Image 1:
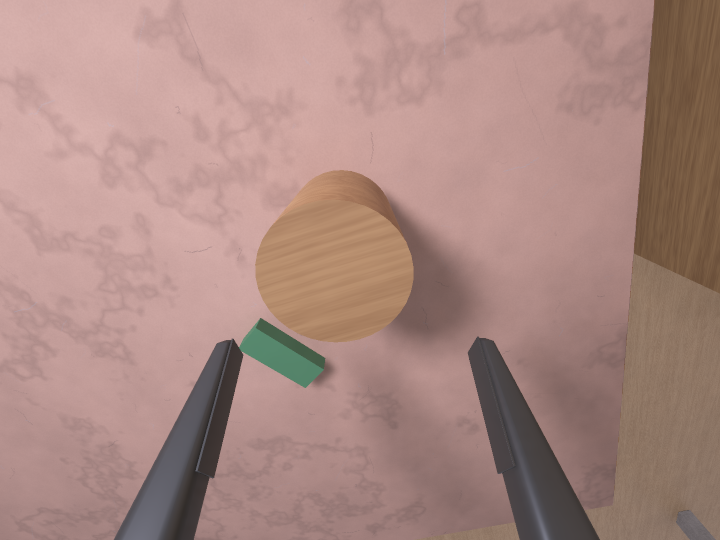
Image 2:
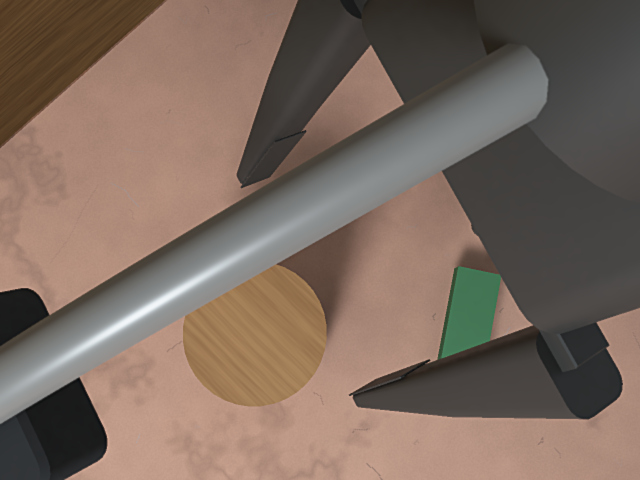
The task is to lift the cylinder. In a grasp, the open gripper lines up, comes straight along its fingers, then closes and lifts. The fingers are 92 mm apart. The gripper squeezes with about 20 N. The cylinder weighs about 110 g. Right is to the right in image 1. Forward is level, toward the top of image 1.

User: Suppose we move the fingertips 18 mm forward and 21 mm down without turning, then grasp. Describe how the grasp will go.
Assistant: It's held firmly, and lifts cleanly.

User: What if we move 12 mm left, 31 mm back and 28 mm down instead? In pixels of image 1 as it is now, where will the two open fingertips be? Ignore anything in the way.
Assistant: (244, 360) and (422, 358)

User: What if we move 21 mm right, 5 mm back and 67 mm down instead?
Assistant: (313, 281) and (468, 280)

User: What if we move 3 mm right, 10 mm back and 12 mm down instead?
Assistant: (259, 347) and (467, 345)
